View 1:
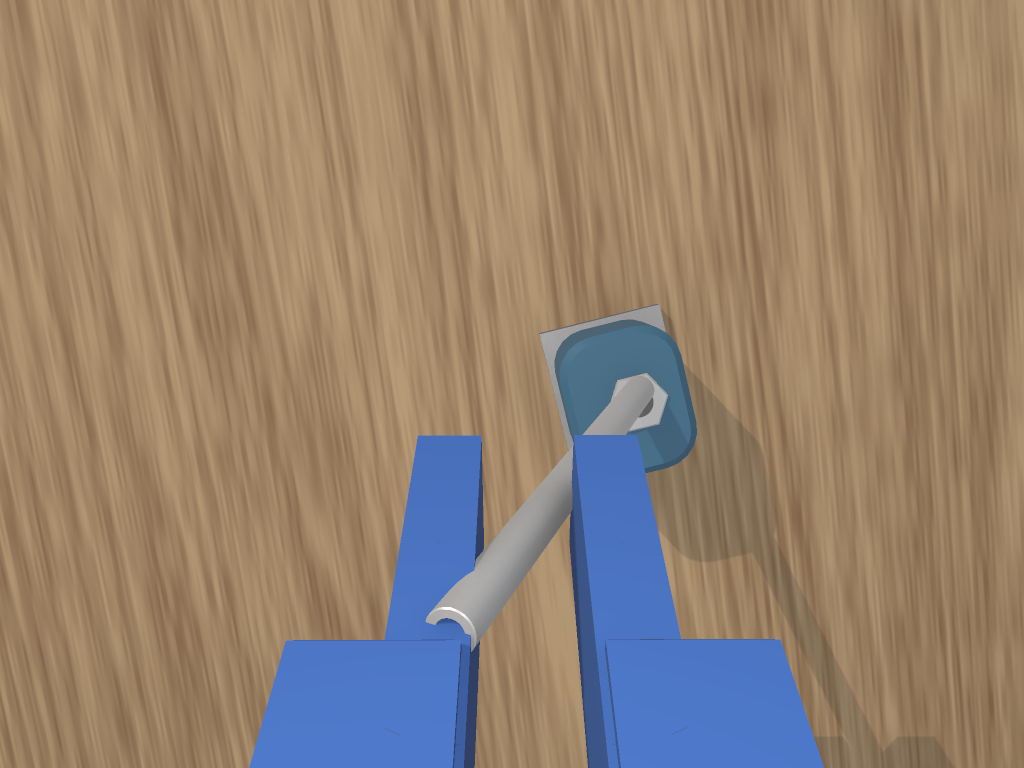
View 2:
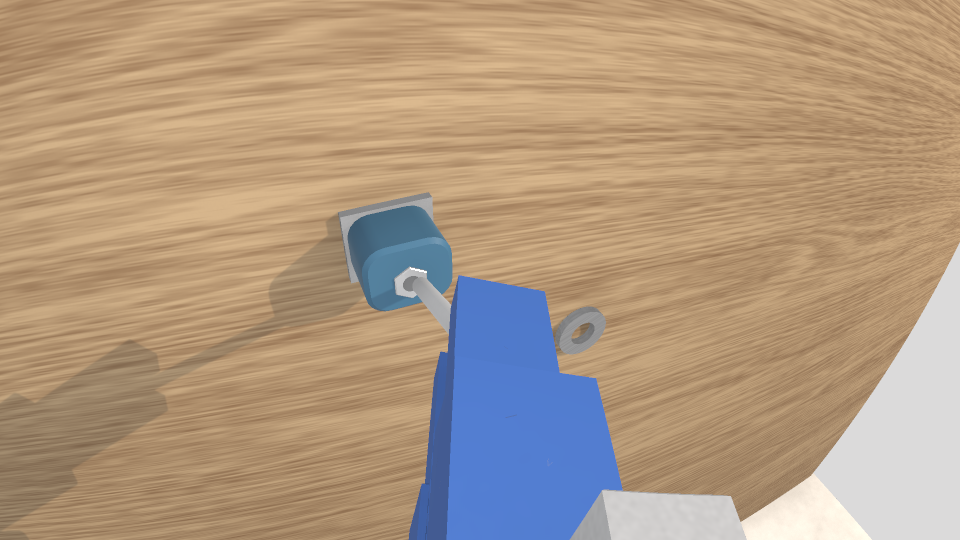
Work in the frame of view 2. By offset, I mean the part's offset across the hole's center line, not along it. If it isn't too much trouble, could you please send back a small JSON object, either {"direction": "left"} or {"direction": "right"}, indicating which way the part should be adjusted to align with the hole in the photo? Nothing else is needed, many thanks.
{"direction": "left"}
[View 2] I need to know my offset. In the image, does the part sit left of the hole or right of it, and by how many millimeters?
Right of it, 2.8 mm
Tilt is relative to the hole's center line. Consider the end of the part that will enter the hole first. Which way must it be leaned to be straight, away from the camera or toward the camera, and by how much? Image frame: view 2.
Toward the camera, 20.8°
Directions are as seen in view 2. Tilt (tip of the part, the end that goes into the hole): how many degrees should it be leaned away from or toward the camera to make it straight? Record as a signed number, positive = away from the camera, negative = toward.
-20.8°
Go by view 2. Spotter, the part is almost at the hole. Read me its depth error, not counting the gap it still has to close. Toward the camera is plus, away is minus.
-1.9 mm
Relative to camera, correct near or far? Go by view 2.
Near
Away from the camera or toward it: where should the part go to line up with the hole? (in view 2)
Toward it
